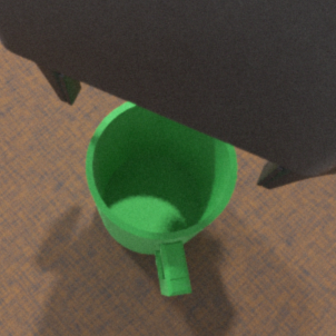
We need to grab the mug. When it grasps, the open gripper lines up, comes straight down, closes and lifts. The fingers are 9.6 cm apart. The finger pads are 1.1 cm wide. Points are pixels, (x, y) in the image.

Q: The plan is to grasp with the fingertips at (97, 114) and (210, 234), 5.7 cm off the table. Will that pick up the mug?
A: Yes.
